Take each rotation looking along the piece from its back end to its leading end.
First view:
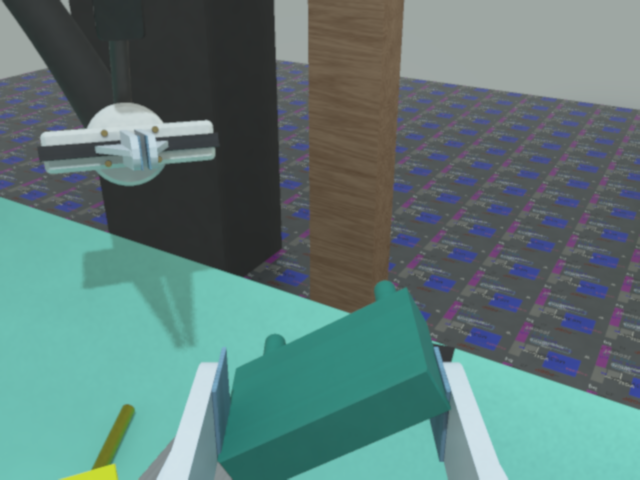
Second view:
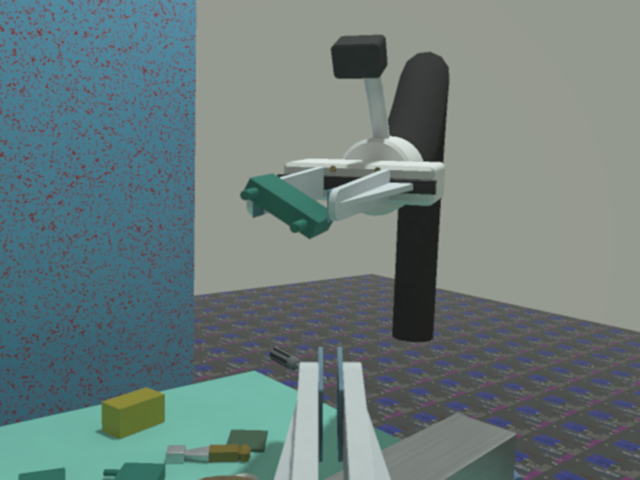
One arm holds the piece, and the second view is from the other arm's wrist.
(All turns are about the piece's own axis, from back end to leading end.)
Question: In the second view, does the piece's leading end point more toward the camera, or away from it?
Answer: Toward

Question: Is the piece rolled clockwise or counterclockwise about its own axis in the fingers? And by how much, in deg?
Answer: 29° counterclockwise

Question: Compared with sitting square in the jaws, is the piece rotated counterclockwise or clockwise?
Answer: Counterclockwise
